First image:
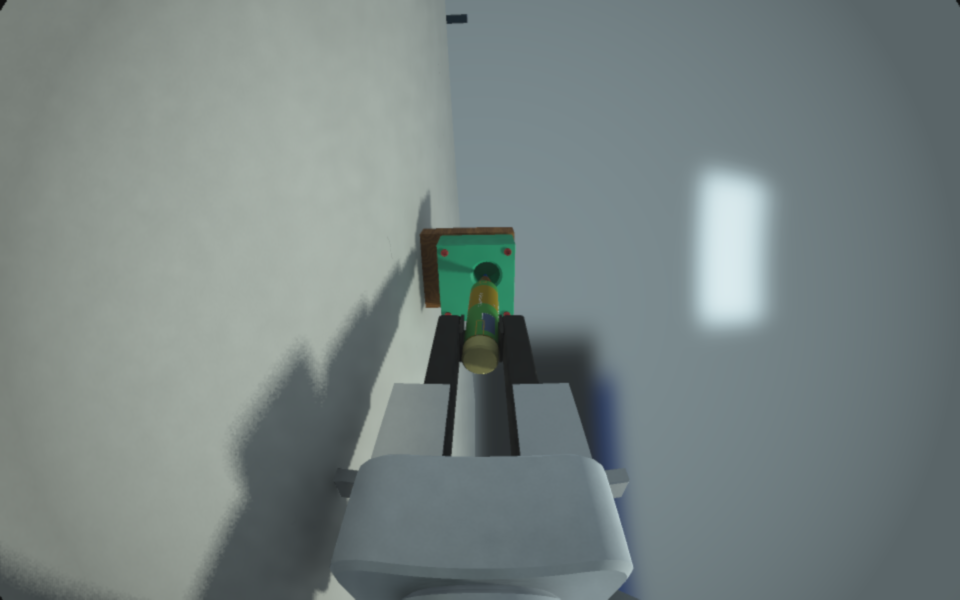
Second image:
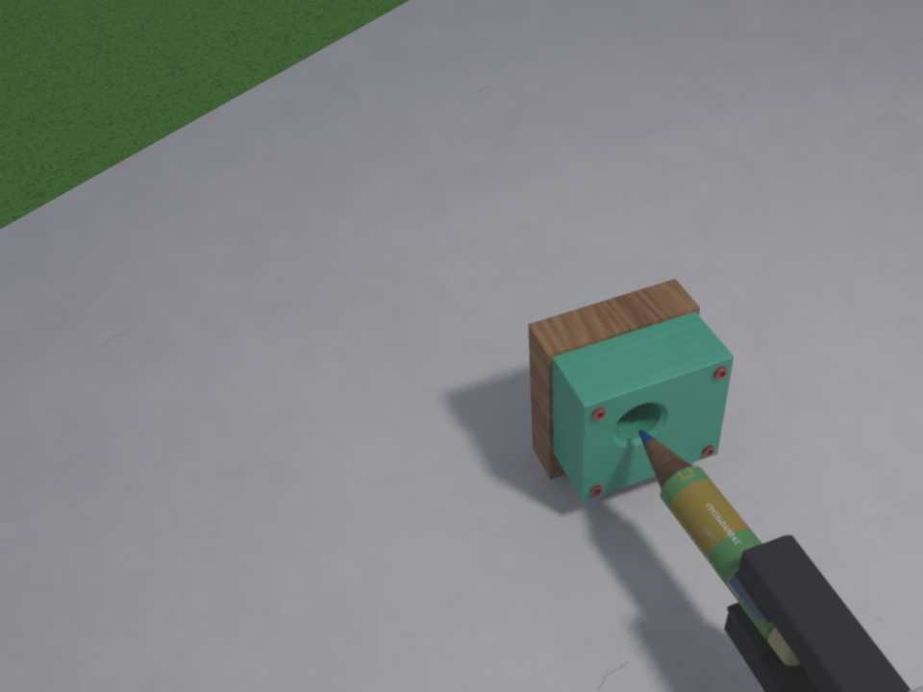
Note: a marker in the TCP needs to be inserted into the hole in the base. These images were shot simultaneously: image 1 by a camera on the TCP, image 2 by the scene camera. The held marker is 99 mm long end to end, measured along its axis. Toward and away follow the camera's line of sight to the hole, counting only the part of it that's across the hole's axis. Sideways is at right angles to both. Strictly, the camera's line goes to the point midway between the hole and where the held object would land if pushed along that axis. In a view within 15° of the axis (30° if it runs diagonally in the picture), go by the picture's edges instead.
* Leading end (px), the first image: [485, 275]
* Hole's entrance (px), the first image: [486, 275]
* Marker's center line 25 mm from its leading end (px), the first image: [484, 290]
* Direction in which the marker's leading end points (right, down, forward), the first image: [0.04, -0.49, 0.87]
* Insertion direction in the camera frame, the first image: [0.00, -0.43, 0.90]
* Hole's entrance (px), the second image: [640, 425]
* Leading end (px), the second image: [640, 430]
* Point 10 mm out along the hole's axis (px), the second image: [652, 443]
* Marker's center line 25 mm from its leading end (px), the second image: [677, 478]
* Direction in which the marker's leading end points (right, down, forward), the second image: [-0.41, -0.63, 0.66]
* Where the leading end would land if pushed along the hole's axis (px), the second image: [637, 427]
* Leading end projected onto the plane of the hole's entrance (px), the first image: [485, 274]
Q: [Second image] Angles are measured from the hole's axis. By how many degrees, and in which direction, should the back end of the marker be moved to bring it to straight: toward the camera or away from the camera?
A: 3.6°, toward the camera
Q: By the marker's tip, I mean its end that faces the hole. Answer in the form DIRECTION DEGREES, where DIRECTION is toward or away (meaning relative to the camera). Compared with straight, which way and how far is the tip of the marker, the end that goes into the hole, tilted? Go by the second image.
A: toward 3.6
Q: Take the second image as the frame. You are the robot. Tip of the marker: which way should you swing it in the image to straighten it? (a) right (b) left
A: a
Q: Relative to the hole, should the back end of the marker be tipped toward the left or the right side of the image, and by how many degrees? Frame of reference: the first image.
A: Toward the right side, 2.2 degrees
